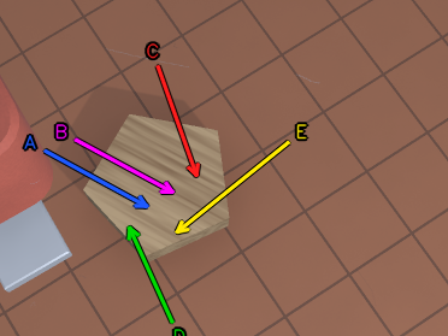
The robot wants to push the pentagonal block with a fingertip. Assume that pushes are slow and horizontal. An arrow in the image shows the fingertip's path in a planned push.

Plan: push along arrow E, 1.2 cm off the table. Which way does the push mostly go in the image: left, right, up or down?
left

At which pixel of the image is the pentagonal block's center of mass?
[161, 185]

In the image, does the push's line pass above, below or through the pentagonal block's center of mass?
Below it

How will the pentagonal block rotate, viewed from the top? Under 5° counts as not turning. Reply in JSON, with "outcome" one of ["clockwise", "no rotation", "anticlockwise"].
{"outcome": "clockwise"}
